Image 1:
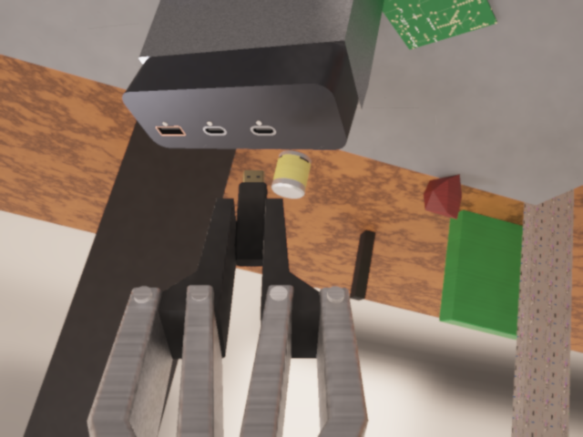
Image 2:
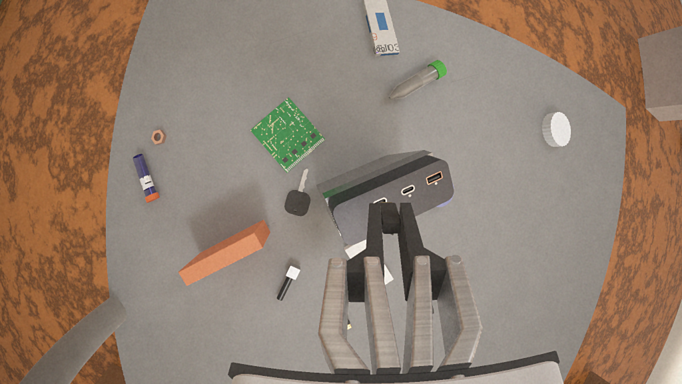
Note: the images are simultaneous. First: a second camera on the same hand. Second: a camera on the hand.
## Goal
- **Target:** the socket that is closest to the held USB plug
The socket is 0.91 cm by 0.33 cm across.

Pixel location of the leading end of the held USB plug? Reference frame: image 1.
[253, 171]
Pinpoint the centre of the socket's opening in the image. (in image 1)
[263, 130]
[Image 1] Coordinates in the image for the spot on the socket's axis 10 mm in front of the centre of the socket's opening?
[255, 150]
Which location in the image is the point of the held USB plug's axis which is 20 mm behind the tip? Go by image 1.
[251, 216]
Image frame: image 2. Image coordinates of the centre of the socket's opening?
[379, 202]
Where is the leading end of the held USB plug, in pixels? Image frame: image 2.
[386, 203]
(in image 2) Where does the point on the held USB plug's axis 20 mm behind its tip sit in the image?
[388, 215]
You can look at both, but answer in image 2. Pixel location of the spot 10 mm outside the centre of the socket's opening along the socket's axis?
[384, 207]
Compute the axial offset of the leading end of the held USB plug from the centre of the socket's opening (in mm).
16.5
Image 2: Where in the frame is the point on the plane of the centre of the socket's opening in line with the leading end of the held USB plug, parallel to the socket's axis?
[378, 196]
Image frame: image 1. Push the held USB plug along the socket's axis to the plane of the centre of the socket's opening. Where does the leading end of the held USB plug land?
[266, 139]
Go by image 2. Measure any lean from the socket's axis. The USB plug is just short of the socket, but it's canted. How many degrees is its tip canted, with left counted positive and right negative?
-16°
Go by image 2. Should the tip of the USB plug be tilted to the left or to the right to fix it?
The tip should be tilted to the left.
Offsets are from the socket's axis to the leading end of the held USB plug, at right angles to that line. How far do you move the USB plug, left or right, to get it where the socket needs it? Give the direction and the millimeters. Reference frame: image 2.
1.5 mm right
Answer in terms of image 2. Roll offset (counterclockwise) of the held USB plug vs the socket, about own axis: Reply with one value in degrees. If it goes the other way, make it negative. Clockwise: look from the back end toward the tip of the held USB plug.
-19
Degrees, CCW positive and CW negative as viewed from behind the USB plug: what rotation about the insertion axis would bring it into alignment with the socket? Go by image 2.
19°
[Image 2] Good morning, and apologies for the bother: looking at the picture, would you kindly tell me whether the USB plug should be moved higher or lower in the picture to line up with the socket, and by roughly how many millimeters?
Lower, by 4.8 mm
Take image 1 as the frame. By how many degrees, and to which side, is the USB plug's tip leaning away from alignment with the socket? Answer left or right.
16 degrees, left
